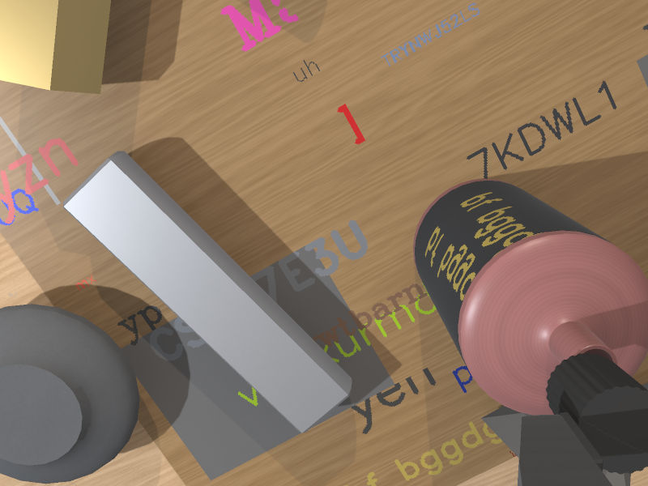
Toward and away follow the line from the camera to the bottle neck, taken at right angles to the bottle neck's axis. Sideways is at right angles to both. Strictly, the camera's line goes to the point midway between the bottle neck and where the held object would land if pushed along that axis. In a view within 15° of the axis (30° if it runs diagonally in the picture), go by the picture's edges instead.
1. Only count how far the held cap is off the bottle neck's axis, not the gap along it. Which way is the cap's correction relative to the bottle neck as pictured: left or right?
Right
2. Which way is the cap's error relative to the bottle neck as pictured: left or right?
Left
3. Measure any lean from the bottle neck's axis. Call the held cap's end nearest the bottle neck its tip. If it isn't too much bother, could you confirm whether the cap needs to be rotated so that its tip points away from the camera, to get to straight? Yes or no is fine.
No
